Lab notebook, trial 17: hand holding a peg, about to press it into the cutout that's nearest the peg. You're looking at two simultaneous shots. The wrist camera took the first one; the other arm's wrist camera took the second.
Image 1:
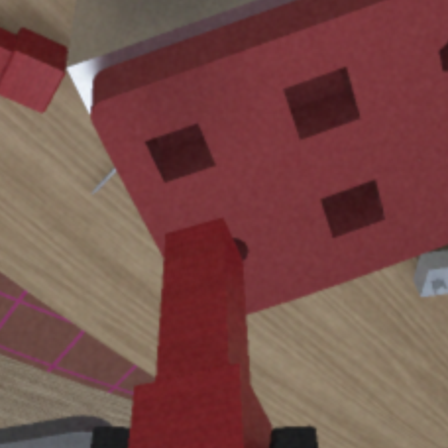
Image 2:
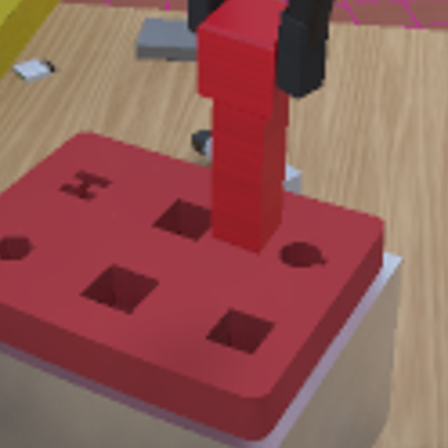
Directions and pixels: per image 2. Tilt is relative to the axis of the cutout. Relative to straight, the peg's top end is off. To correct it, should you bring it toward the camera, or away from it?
away
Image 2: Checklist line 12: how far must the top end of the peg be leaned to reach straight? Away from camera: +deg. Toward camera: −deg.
6.6°
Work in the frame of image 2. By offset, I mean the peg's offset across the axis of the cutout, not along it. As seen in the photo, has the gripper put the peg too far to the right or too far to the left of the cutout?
It has put it too far to the right.
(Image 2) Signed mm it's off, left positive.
-1.9 mm
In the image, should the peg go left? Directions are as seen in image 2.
Yes
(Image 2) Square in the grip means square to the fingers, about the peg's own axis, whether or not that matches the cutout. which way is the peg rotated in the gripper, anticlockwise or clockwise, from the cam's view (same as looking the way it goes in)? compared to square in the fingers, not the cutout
anticlockwise
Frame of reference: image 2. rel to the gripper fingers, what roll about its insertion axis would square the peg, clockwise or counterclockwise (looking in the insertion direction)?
clockwise
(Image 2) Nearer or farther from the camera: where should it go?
nearer
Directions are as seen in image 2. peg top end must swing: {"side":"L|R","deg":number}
{"side":"L","deg":1.8}
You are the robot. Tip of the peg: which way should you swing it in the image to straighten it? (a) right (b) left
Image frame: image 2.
a
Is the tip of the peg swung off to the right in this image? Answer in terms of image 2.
No.
